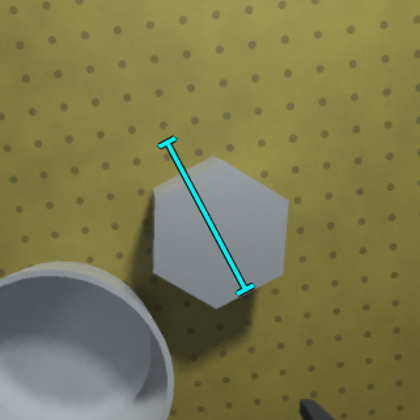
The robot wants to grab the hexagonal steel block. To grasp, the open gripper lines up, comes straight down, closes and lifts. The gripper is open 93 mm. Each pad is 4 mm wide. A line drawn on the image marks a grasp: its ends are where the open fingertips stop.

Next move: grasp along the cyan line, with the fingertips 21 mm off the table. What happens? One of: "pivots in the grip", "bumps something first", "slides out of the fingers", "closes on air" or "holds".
holds
